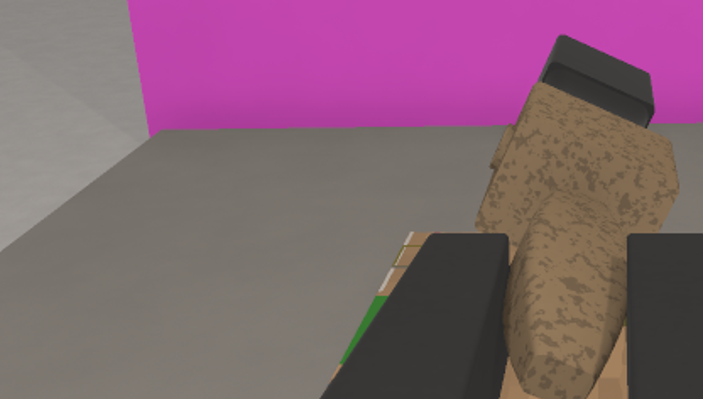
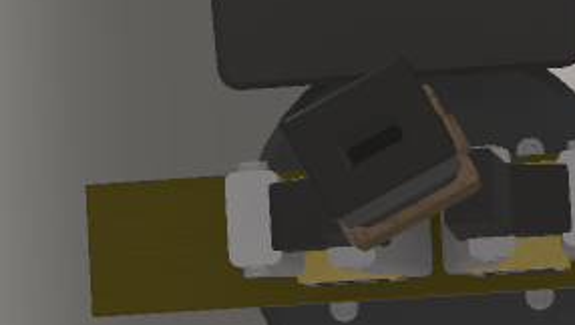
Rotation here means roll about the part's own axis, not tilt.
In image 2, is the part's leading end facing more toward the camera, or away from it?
toward

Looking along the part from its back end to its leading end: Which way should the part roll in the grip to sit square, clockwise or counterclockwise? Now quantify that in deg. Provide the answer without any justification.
25 deg counterclockwise

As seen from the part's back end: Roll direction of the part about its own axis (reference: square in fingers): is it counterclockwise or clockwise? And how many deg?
25 deg clockwise

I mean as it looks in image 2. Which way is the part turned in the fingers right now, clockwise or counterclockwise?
counterclockwise

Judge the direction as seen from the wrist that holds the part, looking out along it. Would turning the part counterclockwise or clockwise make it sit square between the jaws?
counterclockwise
